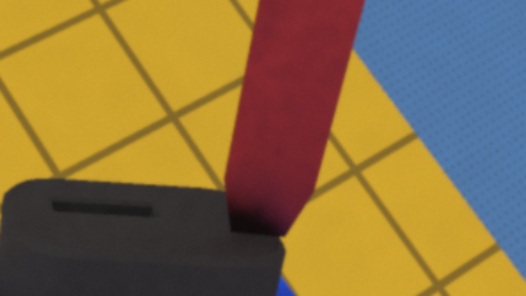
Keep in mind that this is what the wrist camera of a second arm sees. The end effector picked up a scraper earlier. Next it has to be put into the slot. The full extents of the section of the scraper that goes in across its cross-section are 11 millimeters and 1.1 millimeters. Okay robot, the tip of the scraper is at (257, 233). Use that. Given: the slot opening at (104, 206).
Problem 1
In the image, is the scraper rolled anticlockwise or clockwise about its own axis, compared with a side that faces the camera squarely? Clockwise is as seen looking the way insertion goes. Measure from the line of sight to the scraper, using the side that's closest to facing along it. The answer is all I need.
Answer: Anticlockwise

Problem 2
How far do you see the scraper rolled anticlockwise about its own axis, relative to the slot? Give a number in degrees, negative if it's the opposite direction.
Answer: -10.2

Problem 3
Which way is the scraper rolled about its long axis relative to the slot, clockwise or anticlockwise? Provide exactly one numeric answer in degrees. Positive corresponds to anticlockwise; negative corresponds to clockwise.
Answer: -10.2

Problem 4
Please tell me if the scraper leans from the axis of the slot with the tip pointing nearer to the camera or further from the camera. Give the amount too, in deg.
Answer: Further, 15.0°
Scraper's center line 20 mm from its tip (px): (287, 104)
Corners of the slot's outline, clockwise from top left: (51, 197), (152, 203), (157, 215), (54, 209)
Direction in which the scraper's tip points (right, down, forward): [-0.03, 0.79, 0.61]

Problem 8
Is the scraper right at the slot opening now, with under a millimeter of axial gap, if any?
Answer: Yes
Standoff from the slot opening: 0 mm
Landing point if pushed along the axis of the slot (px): (257, 235)
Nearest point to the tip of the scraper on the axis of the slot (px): (104, 204)
